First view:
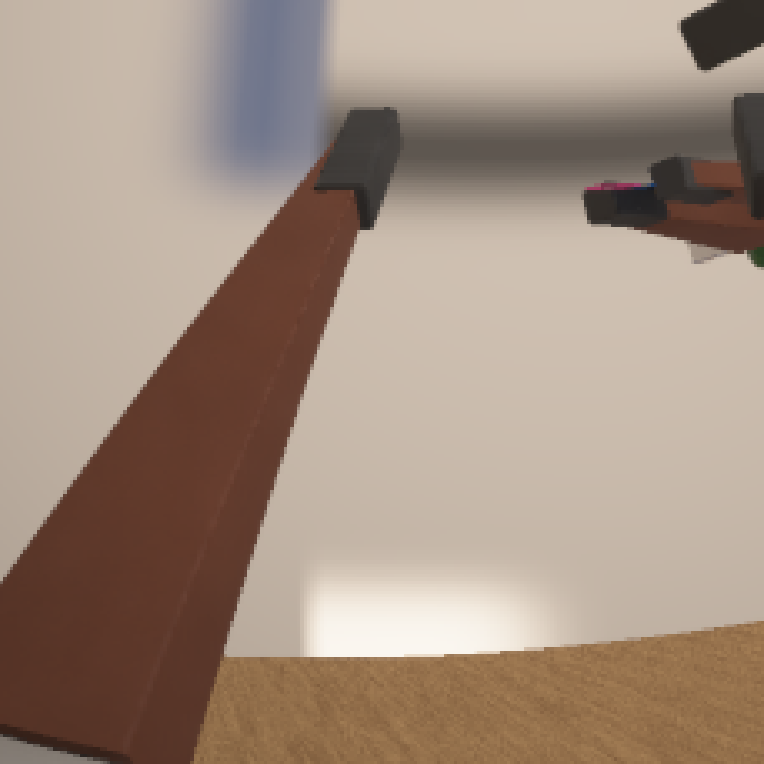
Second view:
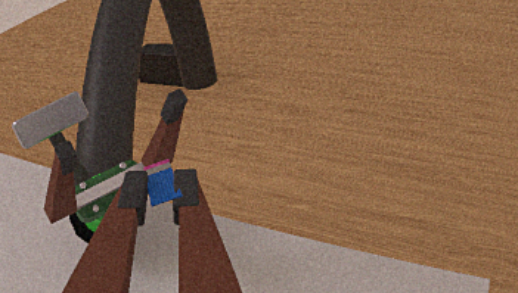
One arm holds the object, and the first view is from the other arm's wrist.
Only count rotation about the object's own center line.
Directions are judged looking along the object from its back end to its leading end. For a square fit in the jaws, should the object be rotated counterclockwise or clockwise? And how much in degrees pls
clockwise, 15°

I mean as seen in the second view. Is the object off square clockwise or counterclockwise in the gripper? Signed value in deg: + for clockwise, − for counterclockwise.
-15

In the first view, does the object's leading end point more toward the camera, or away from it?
toward
